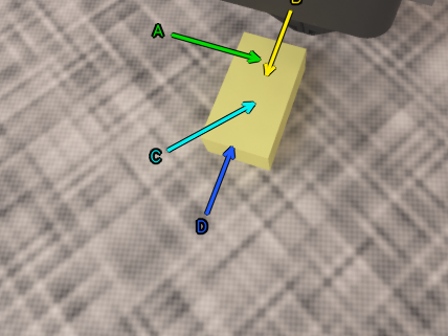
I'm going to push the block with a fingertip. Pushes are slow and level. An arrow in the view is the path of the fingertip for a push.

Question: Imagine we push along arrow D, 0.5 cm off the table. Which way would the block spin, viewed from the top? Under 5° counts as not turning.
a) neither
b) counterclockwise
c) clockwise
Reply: a
